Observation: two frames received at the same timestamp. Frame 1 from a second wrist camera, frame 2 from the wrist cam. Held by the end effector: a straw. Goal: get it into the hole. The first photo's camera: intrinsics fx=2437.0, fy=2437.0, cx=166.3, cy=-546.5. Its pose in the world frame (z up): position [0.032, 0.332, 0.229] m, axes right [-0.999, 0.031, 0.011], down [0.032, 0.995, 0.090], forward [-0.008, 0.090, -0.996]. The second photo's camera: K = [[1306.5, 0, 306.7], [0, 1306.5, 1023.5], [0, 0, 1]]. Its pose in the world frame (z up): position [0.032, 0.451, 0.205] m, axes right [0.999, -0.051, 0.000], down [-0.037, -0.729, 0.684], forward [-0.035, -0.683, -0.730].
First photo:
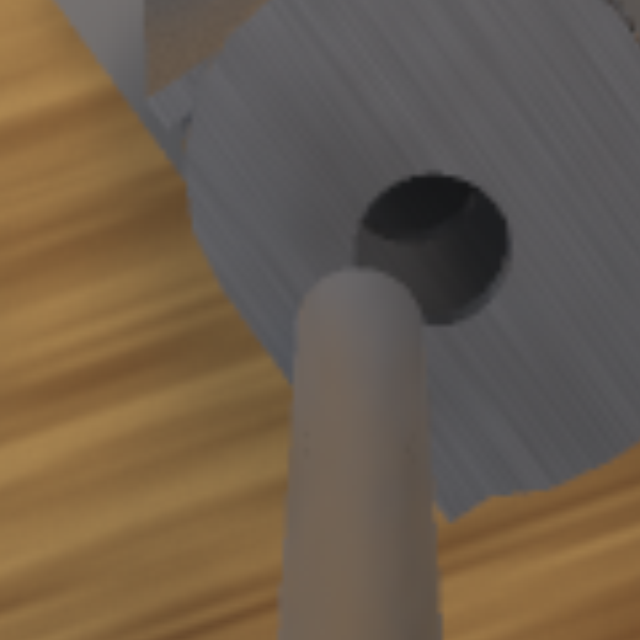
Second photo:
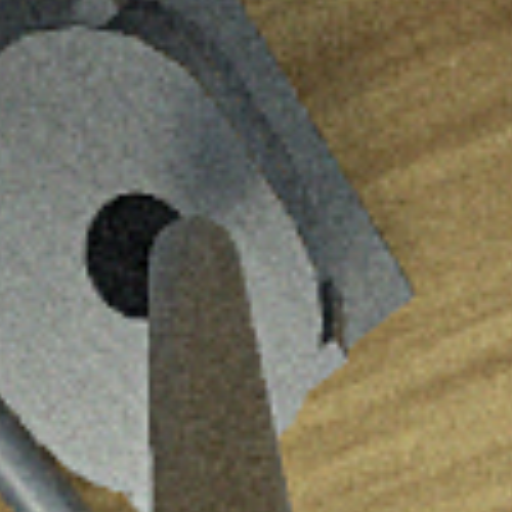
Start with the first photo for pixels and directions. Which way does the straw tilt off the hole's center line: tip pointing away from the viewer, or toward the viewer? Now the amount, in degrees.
1.4° away
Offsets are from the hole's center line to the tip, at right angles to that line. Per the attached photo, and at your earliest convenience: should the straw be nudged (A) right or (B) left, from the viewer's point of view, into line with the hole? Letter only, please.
A
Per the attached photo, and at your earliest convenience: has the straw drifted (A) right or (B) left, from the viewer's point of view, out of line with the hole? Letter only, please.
B
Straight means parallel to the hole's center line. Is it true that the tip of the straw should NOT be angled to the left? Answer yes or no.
no
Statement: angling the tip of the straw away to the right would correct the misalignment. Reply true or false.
false
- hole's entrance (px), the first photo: (432, 250)
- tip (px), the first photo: (360, 330)
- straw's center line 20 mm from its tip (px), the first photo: (360, 459)
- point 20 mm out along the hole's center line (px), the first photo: (465, 364)
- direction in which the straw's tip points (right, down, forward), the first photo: [0.08, -0.09, 0.99]
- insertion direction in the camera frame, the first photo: [-0.01, -0.09, 1.00]
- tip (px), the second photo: (195, 269)
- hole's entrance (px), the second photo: (141, 258)
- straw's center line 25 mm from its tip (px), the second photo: (202, 340)
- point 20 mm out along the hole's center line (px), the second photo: (123, 309)
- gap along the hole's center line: 0.011 m
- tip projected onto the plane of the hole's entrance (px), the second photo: (201, 242)
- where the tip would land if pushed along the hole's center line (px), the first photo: (347, 267)
